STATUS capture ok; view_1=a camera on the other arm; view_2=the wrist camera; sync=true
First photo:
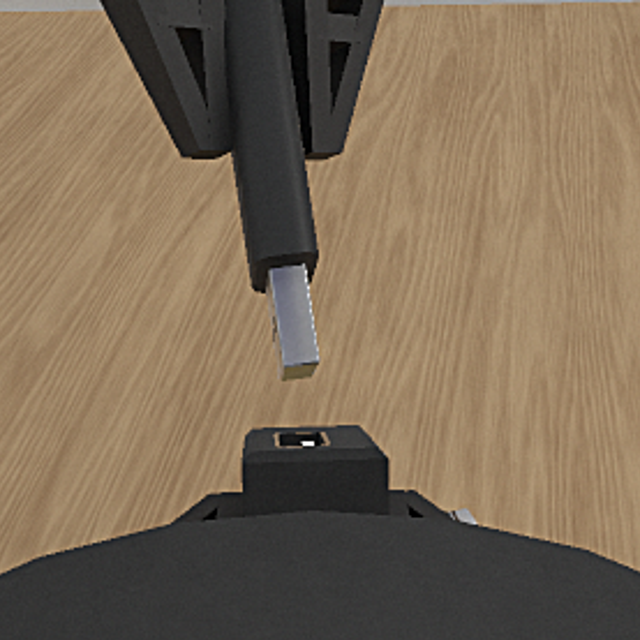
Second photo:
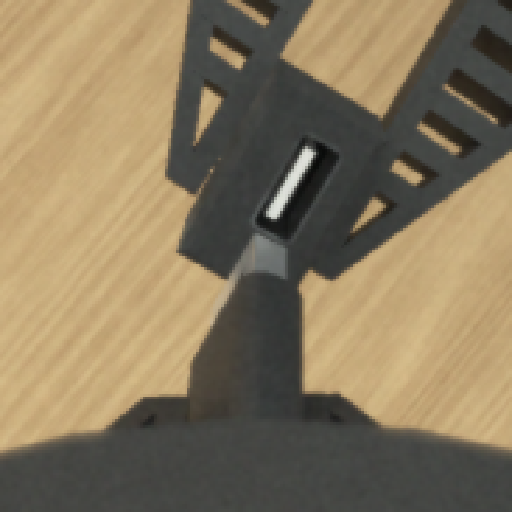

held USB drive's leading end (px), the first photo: (299, 372)
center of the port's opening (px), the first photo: (301, 439)
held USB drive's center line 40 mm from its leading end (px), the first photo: (250, 50)
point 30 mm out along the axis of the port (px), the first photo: (292, 166)
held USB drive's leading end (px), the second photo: (248, 278)
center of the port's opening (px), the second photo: (296, 189)
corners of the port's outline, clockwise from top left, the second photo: (304, 133), (341, 154), (288, 243), (252, 222)
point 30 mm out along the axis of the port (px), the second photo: (298, 260)
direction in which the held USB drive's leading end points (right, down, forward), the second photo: [0.04, -0.62, 0.78]
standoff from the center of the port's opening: 7 mm
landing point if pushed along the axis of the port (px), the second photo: (250, 261)
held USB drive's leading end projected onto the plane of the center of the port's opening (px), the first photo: (300, 429)
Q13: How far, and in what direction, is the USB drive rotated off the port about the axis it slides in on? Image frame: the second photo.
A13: 3 degrees counterclockwise
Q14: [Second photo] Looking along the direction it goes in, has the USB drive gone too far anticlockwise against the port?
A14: Yes
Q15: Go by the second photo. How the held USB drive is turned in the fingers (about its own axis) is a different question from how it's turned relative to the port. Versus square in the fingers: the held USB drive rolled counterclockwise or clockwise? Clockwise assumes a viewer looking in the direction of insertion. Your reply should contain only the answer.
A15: clockwise
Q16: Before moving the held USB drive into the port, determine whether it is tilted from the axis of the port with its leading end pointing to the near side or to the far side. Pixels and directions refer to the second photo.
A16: near side
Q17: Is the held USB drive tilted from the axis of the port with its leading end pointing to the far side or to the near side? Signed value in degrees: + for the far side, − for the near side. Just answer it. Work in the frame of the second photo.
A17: -13
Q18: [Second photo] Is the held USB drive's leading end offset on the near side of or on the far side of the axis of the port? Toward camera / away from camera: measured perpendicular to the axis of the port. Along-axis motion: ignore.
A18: far side
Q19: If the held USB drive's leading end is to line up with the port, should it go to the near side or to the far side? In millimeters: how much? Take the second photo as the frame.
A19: near side, 9 mm
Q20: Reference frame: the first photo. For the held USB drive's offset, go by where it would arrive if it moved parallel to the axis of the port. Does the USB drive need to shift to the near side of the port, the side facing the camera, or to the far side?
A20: near
